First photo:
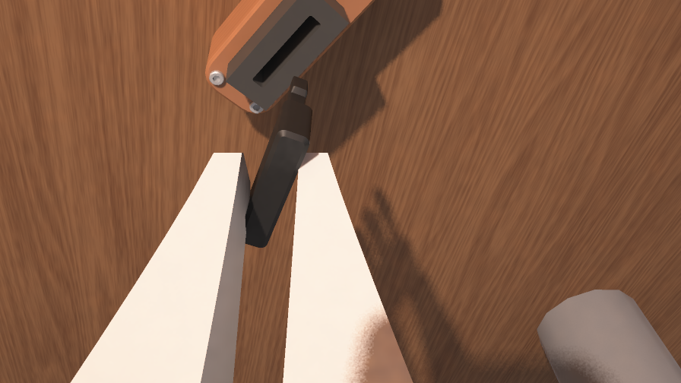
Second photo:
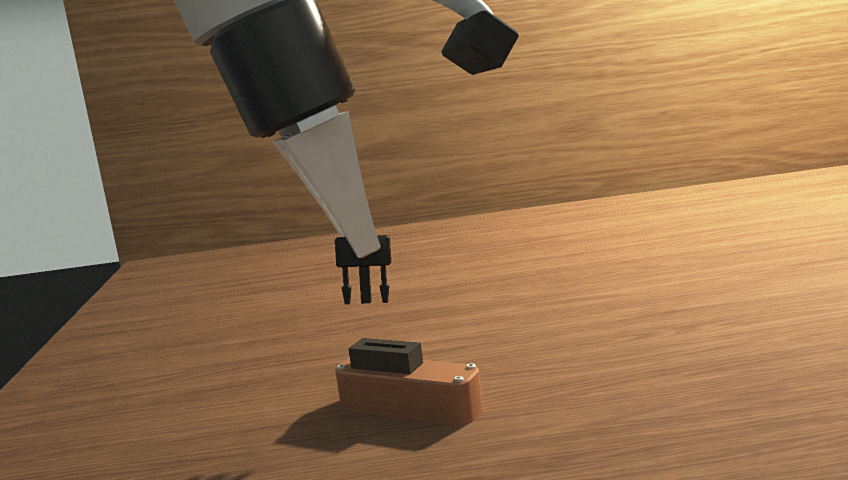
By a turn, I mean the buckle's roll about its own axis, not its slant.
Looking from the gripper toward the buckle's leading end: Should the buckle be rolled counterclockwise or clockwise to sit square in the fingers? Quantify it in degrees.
Counterclockwise, 22 degrees
